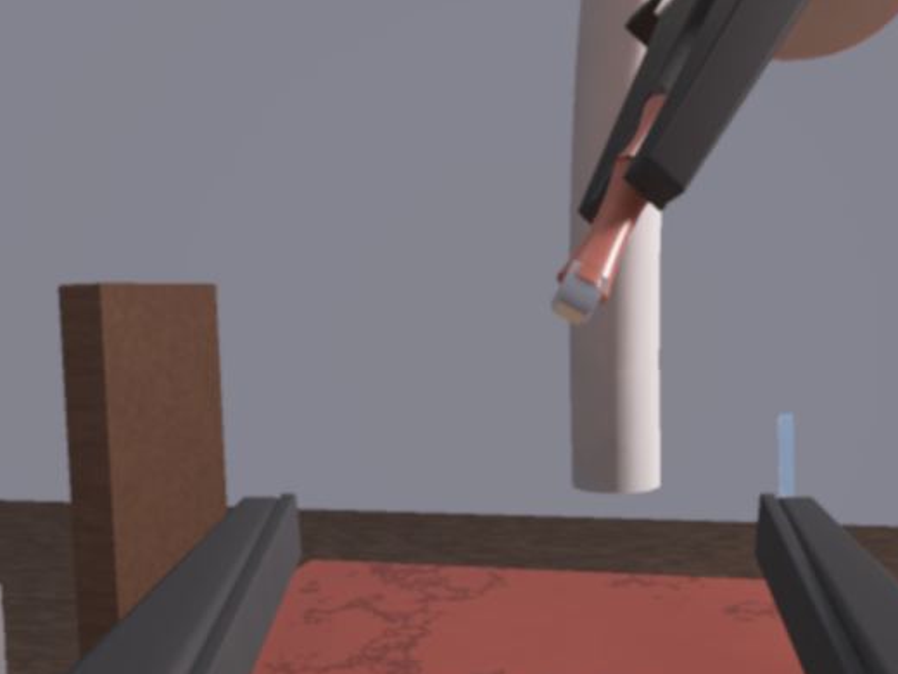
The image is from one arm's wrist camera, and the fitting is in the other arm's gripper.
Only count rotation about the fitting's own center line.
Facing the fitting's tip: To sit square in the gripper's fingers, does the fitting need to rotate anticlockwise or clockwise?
clockwise
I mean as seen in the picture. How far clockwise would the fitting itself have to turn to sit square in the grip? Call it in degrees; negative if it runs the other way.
16
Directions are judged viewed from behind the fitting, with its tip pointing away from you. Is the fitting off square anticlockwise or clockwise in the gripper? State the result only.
clockwise
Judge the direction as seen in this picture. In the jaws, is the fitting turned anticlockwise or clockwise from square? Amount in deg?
16 degrees anticlockwise
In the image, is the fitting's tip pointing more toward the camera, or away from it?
toward
